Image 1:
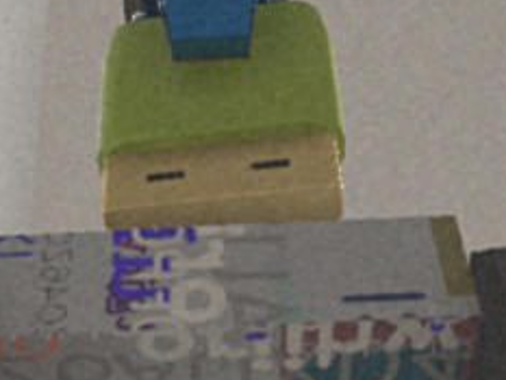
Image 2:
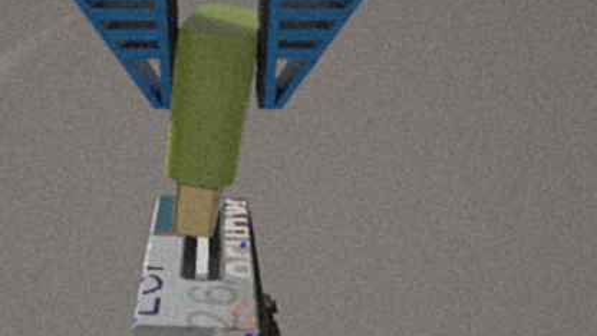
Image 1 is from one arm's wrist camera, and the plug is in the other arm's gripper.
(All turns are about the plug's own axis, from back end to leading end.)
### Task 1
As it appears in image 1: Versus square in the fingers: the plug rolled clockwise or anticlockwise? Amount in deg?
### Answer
Anticlockwise, 6 degrees
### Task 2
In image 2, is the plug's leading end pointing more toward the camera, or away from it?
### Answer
Away
